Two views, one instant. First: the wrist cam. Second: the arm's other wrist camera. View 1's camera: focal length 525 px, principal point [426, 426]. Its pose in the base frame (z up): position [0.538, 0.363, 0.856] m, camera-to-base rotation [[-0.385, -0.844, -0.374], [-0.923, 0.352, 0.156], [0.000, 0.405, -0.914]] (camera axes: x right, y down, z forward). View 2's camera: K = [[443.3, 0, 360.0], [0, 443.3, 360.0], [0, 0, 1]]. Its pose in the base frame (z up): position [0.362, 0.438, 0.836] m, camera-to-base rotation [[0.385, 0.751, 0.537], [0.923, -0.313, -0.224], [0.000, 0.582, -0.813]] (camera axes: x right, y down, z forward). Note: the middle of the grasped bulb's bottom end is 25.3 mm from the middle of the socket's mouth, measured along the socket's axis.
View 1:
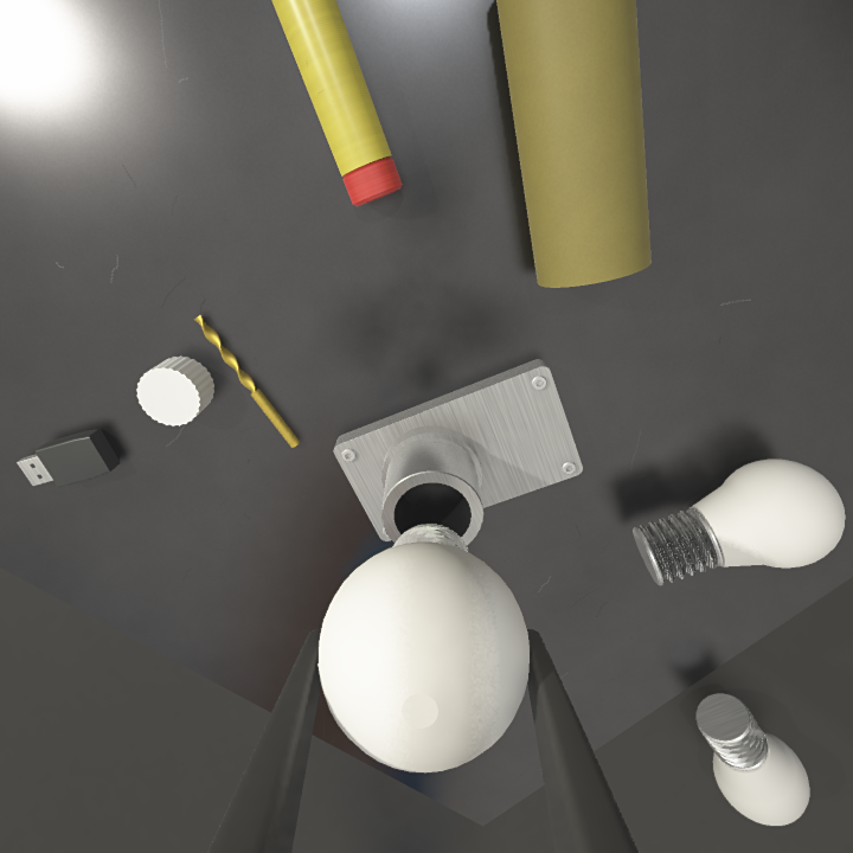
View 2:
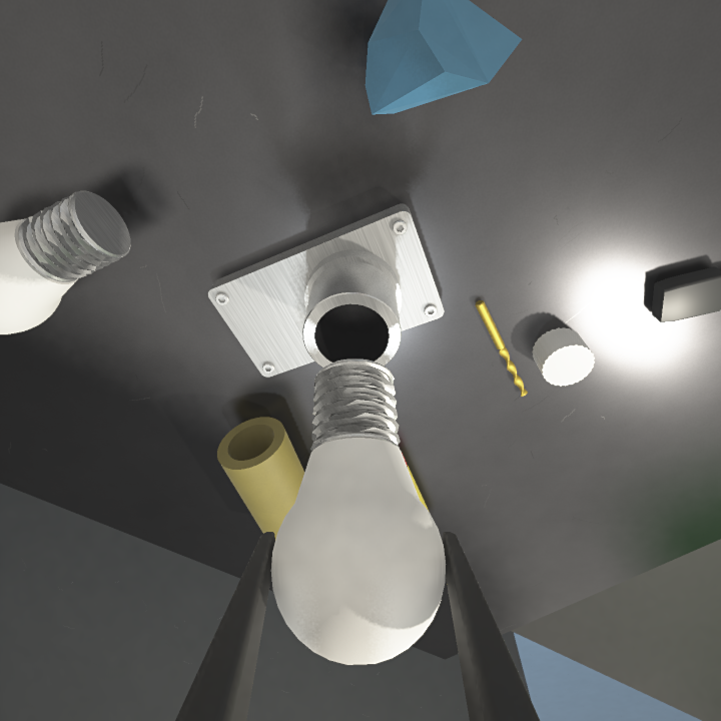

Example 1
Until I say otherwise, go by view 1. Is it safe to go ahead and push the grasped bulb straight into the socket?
Not yet. Tilt the grasped bulb's rear end 19.9° away from the viewer, pivoting on its leading end. Move the grasped bulb 1.1 mm to the right. Then slide it straight in.
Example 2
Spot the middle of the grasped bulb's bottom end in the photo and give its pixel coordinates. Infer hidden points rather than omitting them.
[430, 562]
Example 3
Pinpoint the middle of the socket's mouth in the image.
[432, 516]
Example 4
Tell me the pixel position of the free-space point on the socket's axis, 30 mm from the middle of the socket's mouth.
[433, 572]
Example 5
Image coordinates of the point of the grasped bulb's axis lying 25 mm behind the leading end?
[427, 594]
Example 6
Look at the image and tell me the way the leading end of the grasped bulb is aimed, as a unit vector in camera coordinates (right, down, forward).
[0.03, -0.07, 1.00]
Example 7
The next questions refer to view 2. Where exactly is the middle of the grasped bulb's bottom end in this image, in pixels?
[354, 379]
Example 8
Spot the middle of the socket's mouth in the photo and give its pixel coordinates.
[352, 337]
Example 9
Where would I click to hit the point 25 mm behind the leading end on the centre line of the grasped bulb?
[355, 453]
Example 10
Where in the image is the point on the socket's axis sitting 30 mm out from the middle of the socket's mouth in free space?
[350, 389]
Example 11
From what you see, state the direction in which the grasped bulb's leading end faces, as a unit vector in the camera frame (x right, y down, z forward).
[-0.03, -0.82, 0.57]
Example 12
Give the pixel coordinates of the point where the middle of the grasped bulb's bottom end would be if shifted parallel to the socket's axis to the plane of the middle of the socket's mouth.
[354, 337]
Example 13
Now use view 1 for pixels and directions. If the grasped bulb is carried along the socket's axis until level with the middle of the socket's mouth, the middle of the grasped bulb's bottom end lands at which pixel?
[429, 516]
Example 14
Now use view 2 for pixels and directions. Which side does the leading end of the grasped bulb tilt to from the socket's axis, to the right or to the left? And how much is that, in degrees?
2.2° left
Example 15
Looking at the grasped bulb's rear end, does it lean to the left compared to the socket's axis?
No
